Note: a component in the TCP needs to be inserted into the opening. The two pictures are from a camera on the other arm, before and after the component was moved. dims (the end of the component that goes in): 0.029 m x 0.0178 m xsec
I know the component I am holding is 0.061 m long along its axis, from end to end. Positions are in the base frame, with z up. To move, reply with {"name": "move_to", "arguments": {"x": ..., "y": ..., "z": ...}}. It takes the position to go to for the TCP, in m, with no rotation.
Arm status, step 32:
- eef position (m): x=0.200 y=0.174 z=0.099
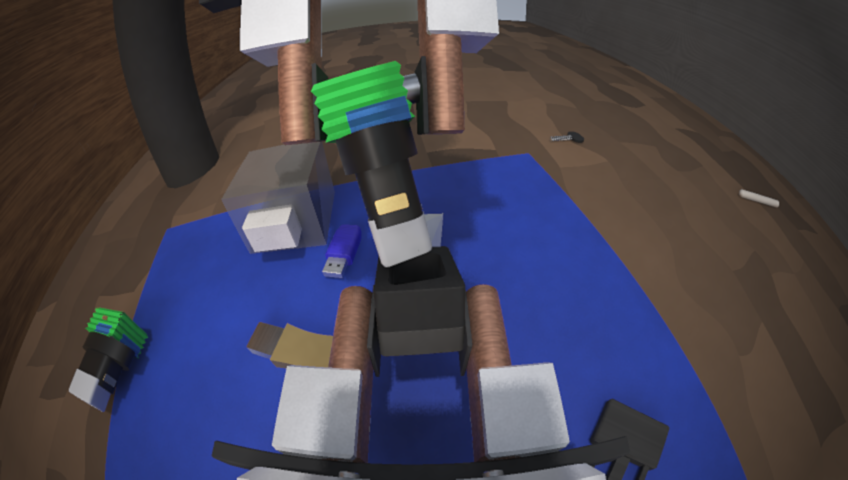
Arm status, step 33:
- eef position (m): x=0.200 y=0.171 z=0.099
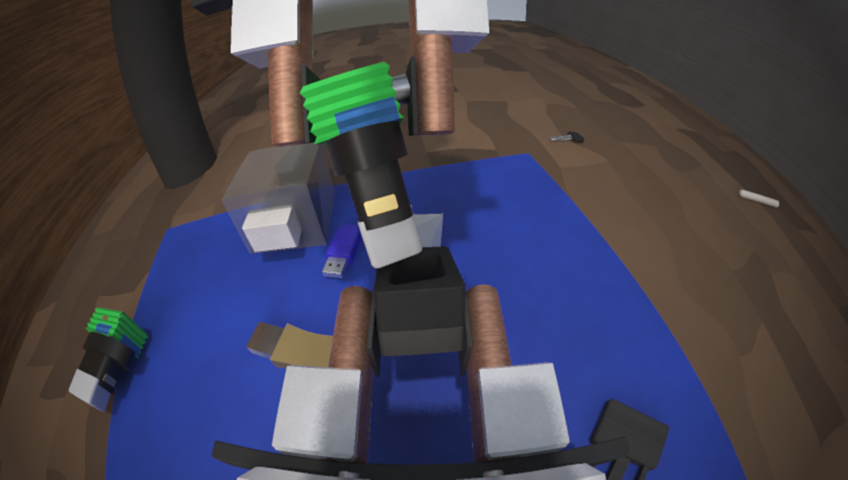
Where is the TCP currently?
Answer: x=0.200 y=0.171 z=0.099
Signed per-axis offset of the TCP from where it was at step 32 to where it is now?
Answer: x=0.000 y=-0.003 z=0.000
